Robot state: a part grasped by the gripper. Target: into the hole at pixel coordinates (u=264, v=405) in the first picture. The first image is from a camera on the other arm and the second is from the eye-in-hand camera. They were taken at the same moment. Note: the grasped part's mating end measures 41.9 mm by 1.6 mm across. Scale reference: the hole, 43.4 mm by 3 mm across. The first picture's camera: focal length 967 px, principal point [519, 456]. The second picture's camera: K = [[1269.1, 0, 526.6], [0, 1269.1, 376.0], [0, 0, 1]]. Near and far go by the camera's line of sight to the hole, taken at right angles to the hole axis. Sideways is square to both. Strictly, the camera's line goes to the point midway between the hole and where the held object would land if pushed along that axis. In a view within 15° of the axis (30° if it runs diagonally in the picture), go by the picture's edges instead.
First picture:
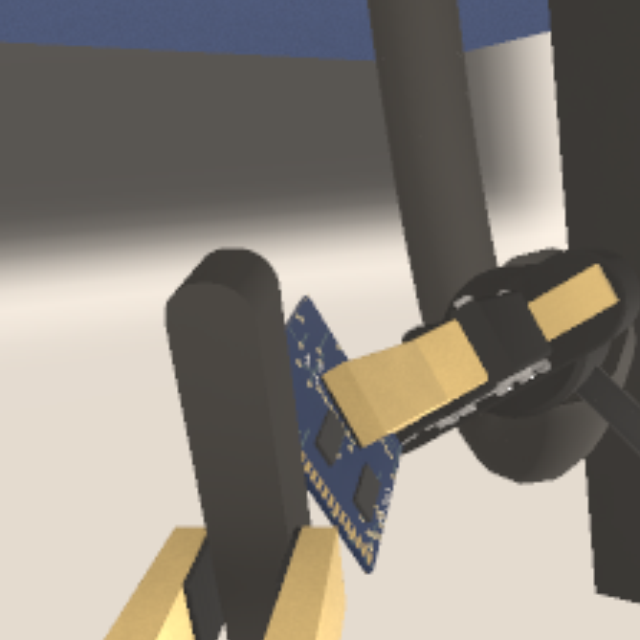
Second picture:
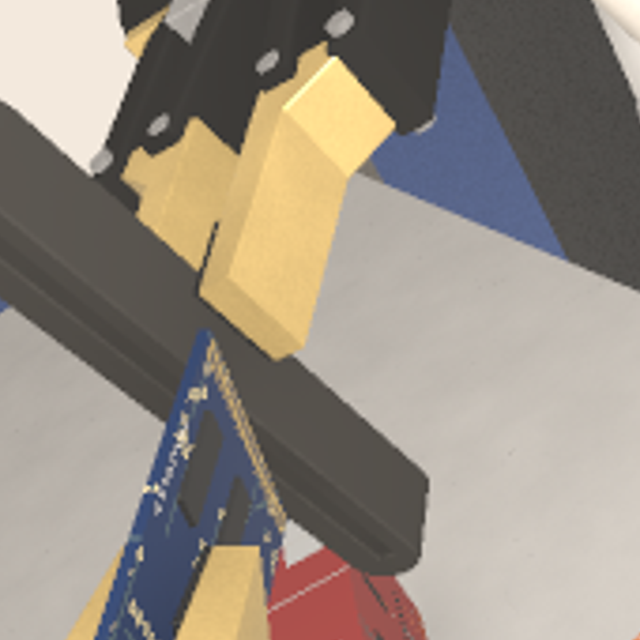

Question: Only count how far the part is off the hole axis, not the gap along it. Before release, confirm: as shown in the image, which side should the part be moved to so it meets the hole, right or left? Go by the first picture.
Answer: Left
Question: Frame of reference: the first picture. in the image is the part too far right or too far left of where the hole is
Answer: too far right
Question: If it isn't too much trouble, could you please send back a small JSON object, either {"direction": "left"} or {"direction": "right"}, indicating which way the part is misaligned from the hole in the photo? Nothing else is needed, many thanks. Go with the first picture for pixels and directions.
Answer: {"direction": "right"}
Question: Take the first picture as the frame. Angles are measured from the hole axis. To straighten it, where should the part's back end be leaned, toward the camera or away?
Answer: It should be leaned toward the camera.
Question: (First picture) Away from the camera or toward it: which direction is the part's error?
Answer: Away from the camera.
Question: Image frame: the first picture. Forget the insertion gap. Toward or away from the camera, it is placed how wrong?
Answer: Too far away from the camera
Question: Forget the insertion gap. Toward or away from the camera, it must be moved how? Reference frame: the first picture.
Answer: Toward the camera
